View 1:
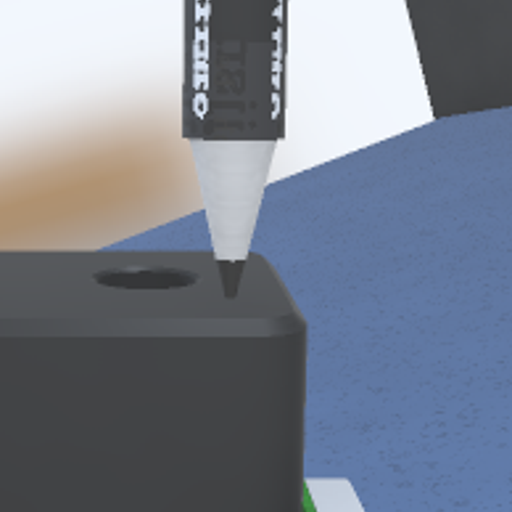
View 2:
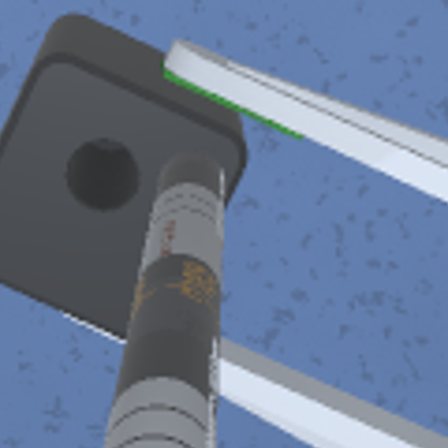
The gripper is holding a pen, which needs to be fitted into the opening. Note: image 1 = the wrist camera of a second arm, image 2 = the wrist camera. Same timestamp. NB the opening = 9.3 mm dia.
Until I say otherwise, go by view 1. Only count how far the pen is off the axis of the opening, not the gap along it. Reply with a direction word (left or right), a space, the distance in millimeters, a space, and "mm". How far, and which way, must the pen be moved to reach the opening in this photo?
left 7.3 mm
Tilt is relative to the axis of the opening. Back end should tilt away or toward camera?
toward
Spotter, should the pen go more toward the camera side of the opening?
No
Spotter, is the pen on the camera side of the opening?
Yes
